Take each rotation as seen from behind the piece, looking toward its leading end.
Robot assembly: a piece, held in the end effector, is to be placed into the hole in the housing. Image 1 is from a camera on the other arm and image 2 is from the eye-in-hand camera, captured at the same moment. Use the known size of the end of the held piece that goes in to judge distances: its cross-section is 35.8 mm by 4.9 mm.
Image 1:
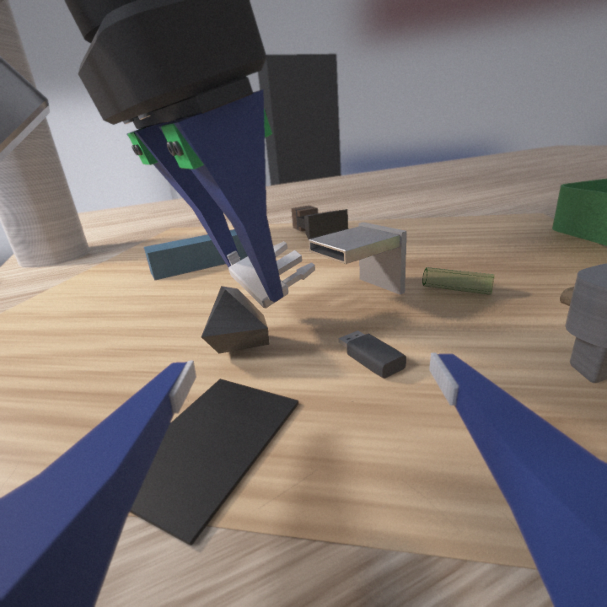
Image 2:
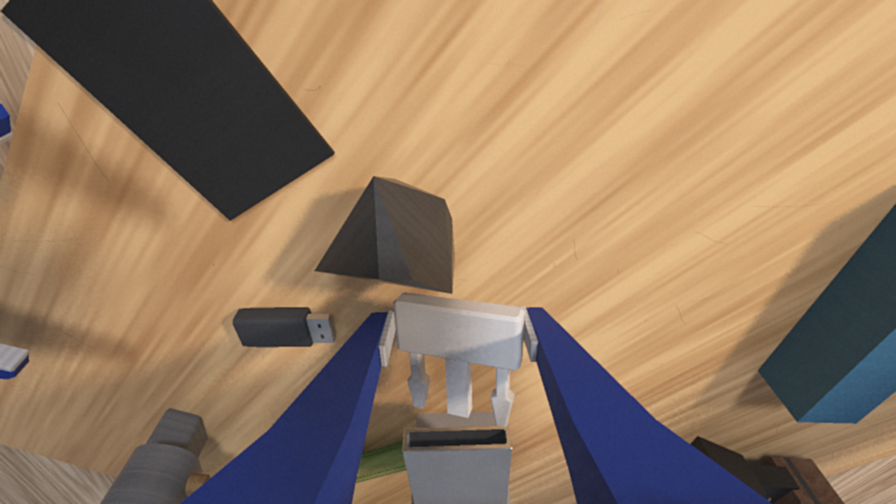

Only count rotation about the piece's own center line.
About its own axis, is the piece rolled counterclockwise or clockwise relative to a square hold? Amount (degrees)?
clockwise, 19 degrees
